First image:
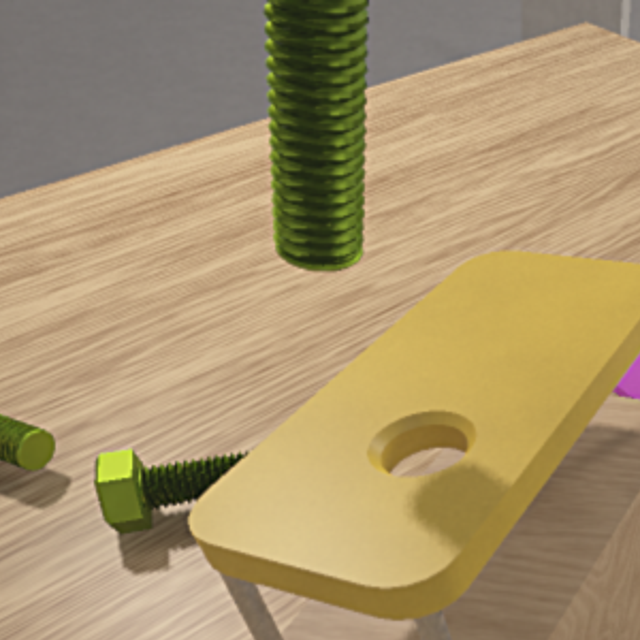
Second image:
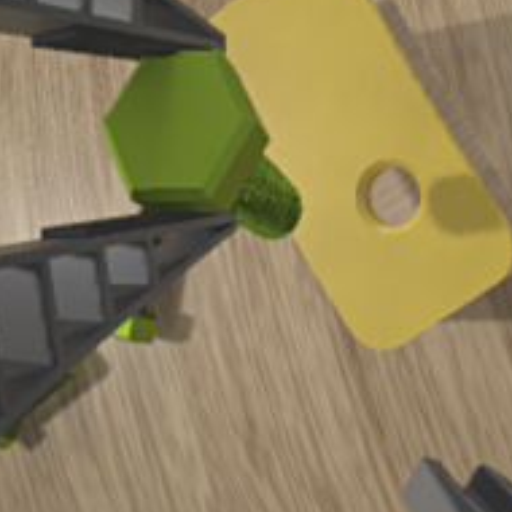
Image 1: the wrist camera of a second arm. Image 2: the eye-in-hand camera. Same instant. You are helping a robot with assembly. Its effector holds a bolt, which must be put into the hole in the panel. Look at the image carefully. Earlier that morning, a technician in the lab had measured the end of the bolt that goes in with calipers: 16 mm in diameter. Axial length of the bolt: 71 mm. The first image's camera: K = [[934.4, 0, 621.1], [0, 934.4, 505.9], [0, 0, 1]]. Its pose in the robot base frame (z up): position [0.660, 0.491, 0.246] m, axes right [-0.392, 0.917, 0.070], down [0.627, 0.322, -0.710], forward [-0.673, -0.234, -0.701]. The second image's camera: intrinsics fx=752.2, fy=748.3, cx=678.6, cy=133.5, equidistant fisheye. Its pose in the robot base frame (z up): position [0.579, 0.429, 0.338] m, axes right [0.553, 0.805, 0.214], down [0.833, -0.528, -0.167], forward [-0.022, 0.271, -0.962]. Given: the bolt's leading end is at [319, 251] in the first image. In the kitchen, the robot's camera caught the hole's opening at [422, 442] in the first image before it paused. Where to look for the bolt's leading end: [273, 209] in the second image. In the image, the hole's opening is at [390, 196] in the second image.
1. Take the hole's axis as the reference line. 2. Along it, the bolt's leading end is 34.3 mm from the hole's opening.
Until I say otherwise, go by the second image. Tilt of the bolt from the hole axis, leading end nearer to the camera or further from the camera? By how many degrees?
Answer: 13° further
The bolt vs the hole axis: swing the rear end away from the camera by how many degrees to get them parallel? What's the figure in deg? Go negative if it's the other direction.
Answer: +13
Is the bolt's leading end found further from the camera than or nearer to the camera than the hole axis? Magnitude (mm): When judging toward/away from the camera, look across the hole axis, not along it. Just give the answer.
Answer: 20.1 mm further
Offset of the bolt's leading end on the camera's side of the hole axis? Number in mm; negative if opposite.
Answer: -20.1
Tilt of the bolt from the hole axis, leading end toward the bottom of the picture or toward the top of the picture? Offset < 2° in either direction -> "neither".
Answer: down
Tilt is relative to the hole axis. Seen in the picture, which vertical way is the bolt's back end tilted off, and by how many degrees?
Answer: Up, 12°
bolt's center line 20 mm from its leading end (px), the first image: [318, 146]
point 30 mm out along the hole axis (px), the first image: [381, 304]
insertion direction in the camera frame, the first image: [0.10, 0.76, 0.65]
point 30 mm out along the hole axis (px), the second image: [352, 198]
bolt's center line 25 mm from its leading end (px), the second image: [246, 186]
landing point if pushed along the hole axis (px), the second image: [326, 206]
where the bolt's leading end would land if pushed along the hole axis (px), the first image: [369, 404]
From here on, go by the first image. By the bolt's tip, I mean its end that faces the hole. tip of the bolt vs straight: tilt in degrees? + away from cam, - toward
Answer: +9°
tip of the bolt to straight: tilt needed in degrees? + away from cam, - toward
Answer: -9°
